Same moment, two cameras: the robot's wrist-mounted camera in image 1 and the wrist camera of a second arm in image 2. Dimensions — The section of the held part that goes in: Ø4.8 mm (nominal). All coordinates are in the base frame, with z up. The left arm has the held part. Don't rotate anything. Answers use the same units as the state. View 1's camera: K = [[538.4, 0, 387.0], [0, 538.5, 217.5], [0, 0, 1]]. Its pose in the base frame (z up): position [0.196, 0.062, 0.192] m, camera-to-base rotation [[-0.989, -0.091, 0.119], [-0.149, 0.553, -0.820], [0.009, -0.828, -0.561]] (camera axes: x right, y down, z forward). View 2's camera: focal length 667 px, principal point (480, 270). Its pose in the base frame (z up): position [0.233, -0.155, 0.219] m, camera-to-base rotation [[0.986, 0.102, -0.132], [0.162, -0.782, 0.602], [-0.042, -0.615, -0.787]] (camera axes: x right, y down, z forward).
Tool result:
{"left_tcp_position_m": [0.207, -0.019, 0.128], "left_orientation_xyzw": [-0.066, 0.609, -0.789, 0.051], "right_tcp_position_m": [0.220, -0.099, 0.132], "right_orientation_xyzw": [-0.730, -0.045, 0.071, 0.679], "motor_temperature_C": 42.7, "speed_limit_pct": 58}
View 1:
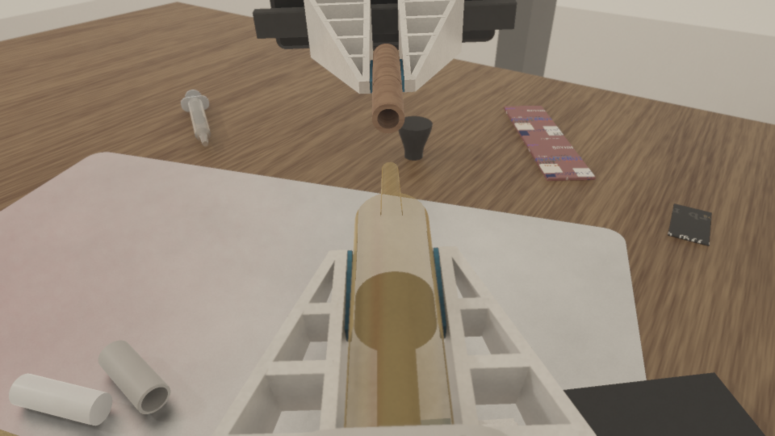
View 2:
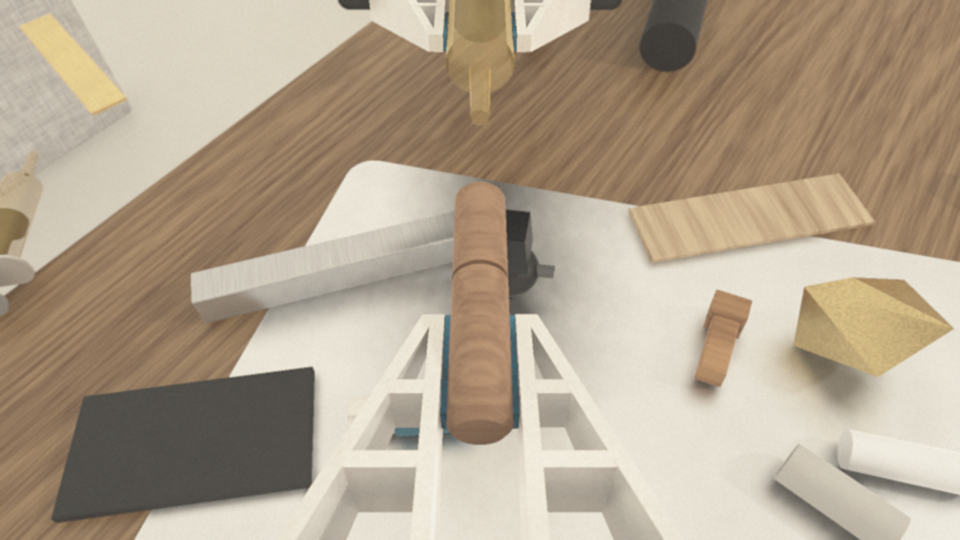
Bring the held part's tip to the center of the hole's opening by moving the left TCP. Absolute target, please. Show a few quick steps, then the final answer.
Now at [0.207, -0.019, 0.128]
Move by [0.004, -0.025, 0.002]
x: 0.207 + 0.004 = 0.211
y: -0.019 - 0.025 = -0.044
z: 0.128 + 0.002 = 0.130
=> [0.211, -0.044, 0.130]

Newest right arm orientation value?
[-0.730, -0.045, 0.071, 0.679]
